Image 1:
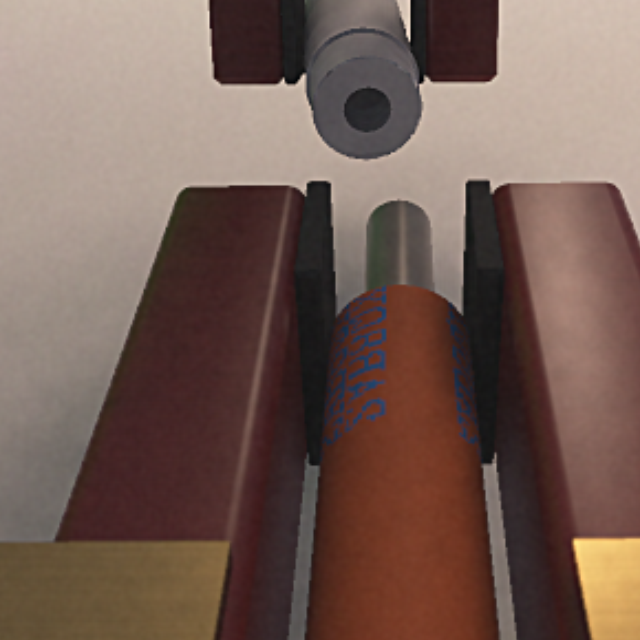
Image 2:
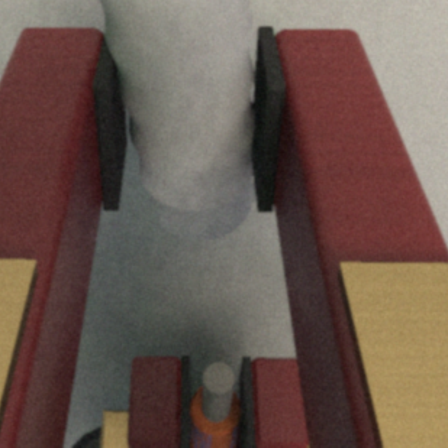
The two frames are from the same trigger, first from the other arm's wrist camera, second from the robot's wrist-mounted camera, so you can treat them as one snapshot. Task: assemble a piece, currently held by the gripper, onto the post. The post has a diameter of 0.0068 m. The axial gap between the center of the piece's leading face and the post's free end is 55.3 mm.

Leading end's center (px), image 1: (367, 110)
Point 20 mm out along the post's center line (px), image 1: (398, 146)

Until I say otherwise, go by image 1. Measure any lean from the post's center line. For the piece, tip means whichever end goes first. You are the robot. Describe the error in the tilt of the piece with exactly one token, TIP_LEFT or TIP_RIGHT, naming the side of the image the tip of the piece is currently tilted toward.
TIP_RIGHT

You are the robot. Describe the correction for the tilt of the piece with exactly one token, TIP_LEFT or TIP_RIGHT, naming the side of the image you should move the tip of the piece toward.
TIP_LEFT
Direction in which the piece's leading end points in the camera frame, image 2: [0.10, 0.64, 0.76]
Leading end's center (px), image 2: (202, 197)
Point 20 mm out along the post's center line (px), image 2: (222, 341)
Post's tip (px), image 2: (218, 377)
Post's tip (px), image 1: (398, 228)
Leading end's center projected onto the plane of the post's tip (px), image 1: (357, 311)
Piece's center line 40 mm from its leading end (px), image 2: (177, 21)

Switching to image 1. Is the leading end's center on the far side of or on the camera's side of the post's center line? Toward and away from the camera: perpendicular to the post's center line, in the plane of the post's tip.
Far side

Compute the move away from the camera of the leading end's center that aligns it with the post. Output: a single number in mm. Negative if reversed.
-10.6
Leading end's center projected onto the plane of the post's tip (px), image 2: (197, 331)
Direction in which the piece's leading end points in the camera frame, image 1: [0.09, 0.56, -0.82]
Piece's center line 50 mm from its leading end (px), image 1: (347, 5)

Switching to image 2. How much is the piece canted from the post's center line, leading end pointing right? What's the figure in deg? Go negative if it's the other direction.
5
